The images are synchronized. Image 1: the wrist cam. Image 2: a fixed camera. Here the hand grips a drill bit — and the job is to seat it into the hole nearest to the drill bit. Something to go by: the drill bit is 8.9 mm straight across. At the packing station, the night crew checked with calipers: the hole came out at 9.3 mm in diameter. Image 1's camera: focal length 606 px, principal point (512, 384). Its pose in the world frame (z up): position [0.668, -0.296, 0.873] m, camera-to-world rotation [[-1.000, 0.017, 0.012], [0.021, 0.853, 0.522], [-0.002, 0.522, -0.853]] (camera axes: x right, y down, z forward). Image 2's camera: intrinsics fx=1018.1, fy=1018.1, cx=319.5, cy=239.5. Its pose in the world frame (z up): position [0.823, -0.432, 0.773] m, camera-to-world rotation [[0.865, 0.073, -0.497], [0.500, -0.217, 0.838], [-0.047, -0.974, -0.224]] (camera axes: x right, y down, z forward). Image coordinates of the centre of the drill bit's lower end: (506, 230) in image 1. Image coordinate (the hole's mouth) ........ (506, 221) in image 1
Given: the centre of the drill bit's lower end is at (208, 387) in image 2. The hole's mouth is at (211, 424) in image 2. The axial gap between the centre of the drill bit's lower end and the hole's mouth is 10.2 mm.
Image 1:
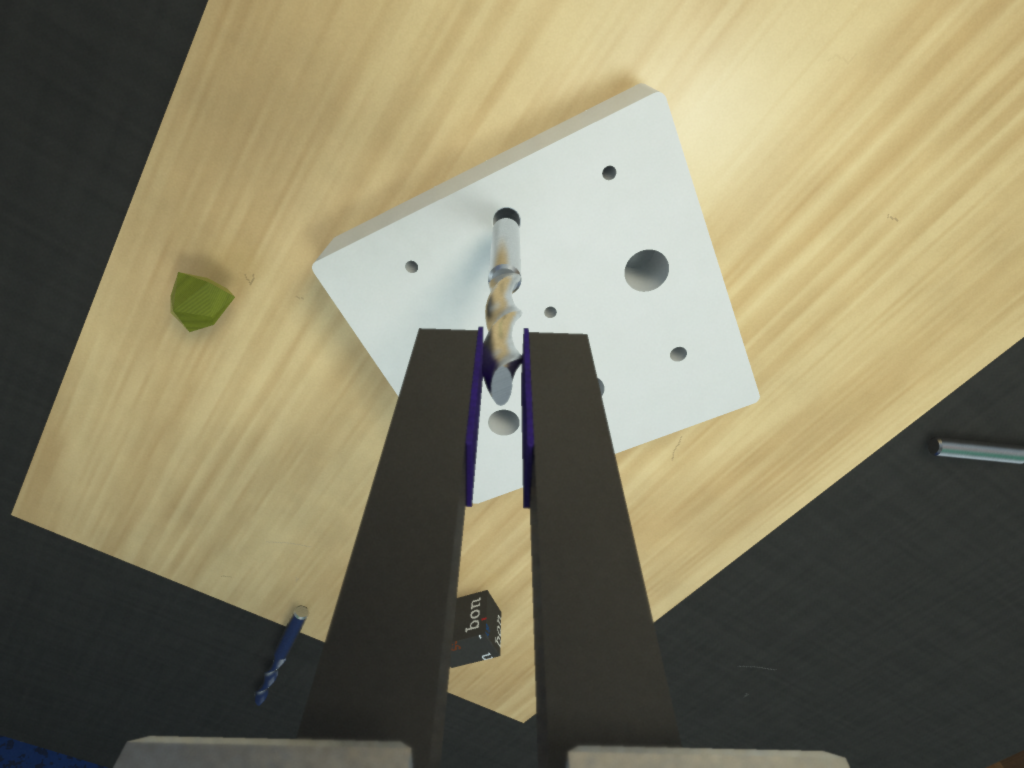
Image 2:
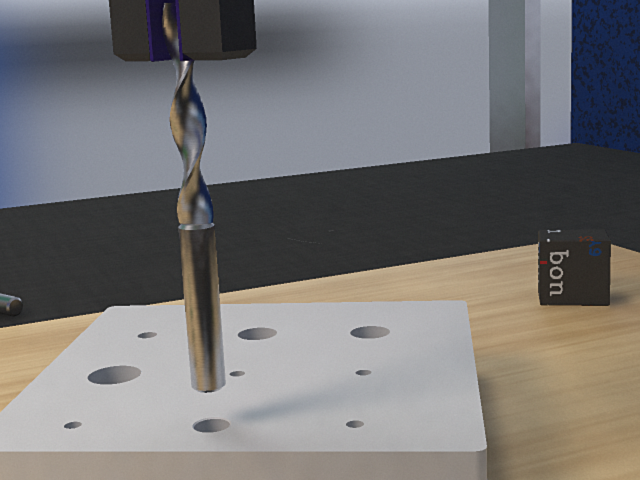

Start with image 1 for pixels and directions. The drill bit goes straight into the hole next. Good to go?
Yes. It's lined up and straight, so guide it straight in.
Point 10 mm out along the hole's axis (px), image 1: (506, 230)
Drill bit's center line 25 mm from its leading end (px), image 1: (505, 257)
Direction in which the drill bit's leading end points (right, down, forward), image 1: [0.00, -0.52, 0.85]
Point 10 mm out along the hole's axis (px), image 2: (209, 388)
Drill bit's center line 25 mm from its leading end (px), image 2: (201, 294)
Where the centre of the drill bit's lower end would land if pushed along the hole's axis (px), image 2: (211, 424)
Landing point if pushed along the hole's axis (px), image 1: (506, 221)
